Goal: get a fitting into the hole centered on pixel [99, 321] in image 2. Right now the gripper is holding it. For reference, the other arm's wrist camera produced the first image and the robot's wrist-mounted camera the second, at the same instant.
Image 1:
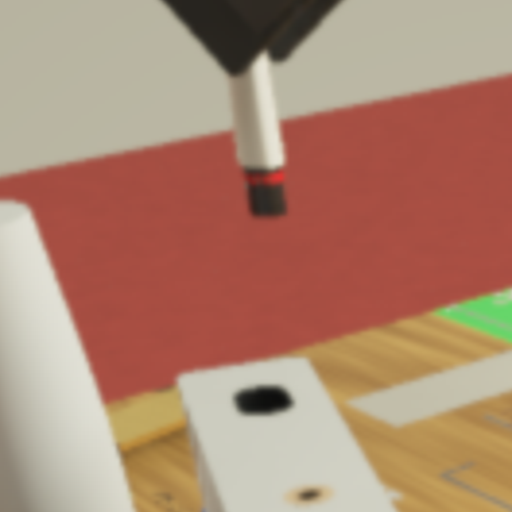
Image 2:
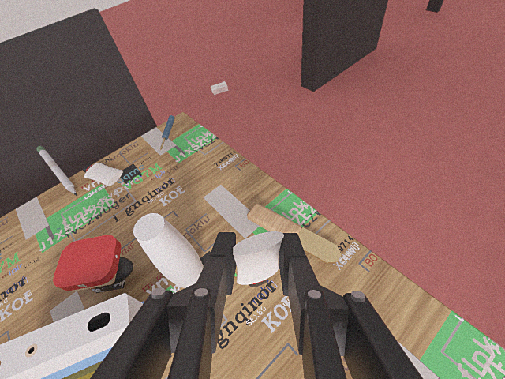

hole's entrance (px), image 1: (263, 400)
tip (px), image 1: (268, 213)
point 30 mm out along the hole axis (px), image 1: (230, 220)
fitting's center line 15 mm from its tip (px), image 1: (257, 141)
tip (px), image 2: (257, 280)
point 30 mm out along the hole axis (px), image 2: (69, 310)
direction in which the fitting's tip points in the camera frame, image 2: [0.01, 0.62, 0.78]
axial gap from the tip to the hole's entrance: 4 mm
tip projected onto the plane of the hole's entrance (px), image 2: (258, 282)
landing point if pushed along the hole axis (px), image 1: (271, 230)
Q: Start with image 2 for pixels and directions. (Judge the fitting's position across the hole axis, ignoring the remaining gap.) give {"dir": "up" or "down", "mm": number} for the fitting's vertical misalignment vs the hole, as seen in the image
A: {"dir": "up", "mm": 22}
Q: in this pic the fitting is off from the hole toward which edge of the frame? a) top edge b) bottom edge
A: a
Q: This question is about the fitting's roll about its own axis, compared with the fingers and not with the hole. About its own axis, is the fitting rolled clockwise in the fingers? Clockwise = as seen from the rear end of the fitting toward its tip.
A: no
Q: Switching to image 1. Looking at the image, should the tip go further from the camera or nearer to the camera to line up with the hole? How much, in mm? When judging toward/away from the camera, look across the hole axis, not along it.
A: 111 mm nearer
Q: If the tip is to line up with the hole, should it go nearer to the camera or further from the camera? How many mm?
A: 111 mm nearer
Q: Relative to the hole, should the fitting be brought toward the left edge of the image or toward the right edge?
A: It should be brought toward the left edge.
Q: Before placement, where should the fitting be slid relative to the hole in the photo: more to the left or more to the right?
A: It should be slid more to the left.
